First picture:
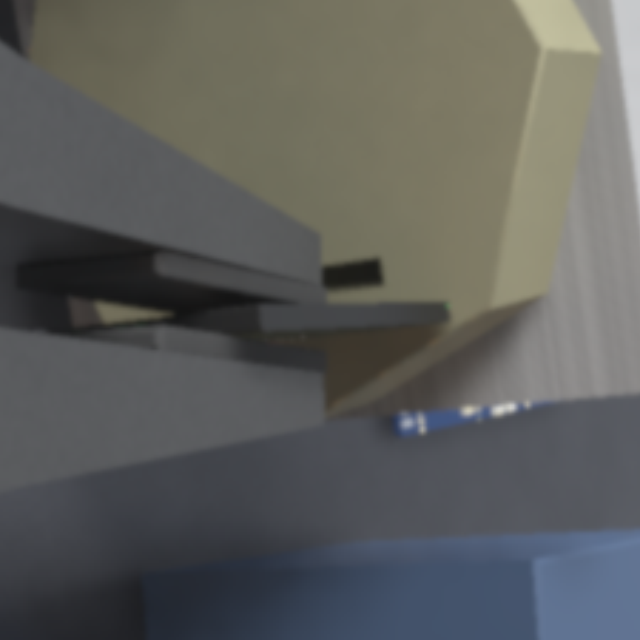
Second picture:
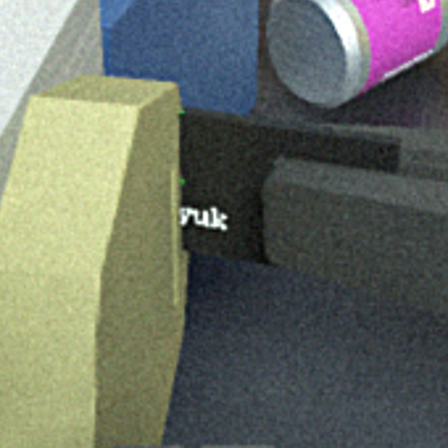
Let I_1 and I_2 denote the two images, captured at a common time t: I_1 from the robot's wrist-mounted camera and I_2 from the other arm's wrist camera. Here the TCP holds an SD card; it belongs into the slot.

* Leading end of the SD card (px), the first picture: [345, 323]
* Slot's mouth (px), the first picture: [279, 286]
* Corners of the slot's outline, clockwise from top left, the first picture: [181, 286], [380, 256], [385, 286], [186, 313]
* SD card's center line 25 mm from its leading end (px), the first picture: [194, 329]
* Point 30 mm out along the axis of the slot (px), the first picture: [86, 323]
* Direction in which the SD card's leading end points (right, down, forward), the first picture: [0.47, -0.08, 0.88]
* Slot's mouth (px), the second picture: [174, 238]
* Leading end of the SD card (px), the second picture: [181, 180]
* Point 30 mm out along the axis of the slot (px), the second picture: [372, 259]
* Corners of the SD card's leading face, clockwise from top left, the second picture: [182, 105], [185, 242], [181, 250], [177, 112]
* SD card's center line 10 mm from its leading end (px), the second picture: [245, 190]
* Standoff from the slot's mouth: 0.0 cm
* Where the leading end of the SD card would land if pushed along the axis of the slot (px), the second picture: [179, 180]
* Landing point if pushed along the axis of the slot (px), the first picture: [347, 322]
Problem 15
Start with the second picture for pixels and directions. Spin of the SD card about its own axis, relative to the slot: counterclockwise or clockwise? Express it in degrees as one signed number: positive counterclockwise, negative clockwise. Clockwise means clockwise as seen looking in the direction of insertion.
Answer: -1
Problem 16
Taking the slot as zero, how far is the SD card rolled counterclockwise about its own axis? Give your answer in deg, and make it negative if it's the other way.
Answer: -1
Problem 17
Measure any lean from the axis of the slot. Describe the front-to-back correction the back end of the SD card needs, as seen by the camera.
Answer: Leaning away from the camera
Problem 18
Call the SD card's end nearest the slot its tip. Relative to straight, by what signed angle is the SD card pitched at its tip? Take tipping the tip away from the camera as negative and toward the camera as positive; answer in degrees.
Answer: -5°
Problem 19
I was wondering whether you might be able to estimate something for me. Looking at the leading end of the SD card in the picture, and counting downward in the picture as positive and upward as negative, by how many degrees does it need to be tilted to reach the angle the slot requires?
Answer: +3°
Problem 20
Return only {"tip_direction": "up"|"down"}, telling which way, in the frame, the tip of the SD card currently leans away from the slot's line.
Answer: {"tip_direction": "up"}
